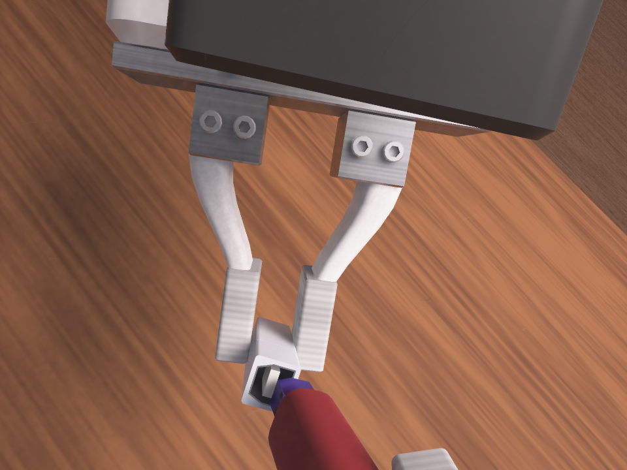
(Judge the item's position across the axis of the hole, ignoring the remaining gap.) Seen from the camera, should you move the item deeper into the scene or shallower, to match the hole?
Shallower
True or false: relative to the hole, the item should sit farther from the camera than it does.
False
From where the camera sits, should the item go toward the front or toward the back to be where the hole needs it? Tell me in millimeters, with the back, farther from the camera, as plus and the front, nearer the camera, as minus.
-2 mm
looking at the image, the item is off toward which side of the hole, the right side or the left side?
the right side
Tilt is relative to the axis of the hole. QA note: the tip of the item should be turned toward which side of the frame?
Right
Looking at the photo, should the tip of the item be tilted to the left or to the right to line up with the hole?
To the right.
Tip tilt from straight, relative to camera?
7° toward the camera.
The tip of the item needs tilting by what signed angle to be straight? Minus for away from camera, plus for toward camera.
-7°
